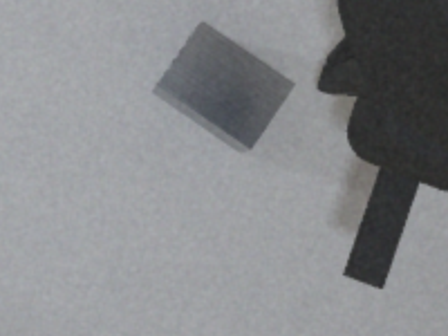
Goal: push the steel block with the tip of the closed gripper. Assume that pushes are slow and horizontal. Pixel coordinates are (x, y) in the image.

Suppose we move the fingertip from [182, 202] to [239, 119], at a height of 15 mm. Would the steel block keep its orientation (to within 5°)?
No.
